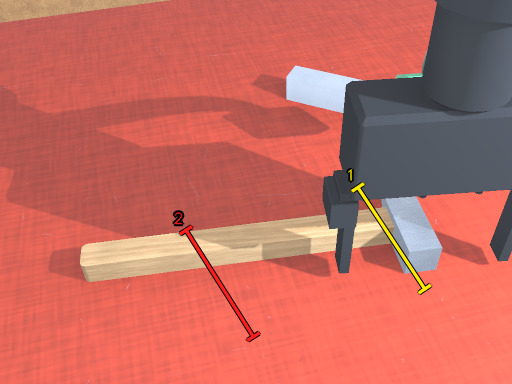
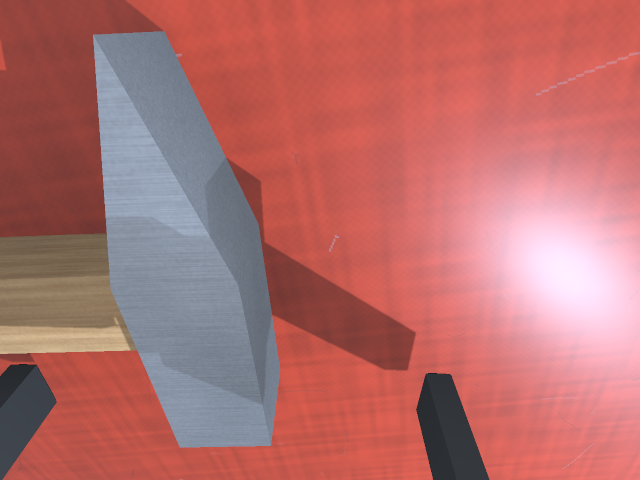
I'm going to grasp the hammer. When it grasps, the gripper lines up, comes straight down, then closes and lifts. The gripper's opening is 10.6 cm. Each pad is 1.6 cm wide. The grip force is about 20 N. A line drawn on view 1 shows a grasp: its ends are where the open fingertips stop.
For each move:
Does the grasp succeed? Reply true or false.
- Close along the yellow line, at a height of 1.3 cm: true
